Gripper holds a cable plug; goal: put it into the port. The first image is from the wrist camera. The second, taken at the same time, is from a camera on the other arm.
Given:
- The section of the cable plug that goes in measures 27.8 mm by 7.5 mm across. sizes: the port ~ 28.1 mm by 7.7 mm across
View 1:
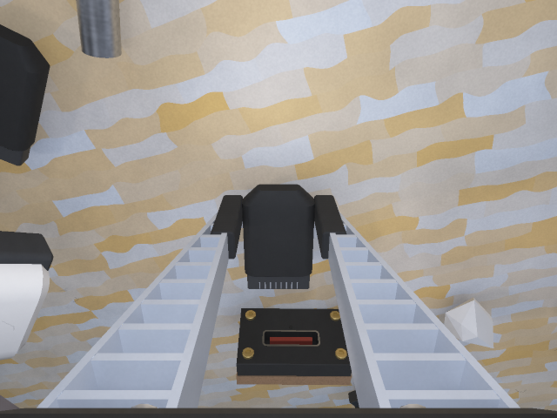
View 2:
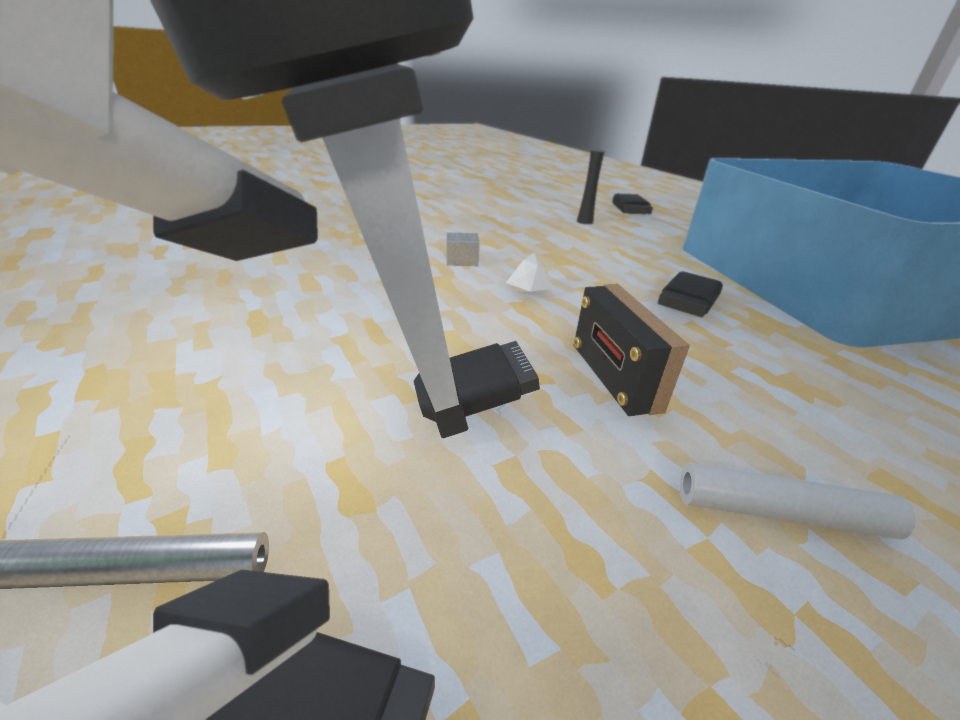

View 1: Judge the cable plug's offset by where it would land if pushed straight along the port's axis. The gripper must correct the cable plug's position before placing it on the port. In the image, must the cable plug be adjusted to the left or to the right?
To the right
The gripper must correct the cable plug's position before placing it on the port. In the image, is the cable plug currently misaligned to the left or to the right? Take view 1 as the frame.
To the left
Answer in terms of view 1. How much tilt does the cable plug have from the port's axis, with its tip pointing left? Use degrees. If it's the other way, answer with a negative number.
-2
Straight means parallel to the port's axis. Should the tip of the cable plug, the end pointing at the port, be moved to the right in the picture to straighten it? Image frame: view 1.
No
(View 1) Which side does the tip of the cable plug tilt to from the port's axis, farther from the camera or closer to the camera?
closer
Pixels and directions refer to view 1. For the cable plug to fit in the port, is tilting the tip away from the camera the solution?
Yes
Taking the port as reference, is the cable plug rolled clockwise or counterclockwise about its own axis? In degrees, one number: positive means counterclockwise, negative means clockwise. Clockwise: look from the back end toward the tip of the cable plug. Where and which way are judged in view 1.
0
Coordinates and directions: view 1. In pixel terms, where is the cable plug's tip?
(278, 284)
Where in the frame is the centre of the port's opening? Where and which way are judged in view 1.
(291, 338)
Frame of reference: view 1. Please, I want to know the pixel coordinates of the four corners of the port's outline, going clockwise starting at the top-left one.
(264, 331), (317, 331), (318, 344), (264, 344)
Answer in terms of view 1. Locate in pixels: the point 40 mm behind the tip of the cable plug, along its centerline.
(278, 204)
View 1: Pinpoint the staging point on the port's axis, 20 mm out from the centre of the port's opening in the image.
(292, 313)
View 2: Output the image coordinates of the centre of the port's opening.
(607, 345)
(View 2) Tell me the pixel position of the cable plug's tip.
(527, 363)
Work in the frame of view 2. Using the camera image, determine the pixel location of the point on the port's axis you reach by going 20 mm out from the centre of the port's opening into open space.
(566, 348)
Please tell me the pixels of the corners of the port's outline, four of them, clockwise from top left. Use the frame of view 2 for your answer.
(594, 322), (624, 354), (620, 369), (591, 336)
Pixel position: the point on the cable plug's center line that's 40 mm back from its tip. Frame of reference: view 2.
(435, 392)
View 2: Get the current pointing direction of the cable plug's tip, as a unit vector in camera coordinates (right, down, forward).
[0.95, -0.30, 0.11]
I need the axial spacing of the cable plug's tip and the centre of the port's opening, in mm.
41 mm
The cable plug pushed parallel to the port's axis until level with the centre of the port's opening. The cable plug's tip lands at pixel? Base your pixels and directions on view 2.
(614, 355)
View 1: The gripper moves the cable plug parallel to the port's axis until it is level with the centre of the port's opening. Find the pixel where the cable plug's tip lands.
(276, 337)
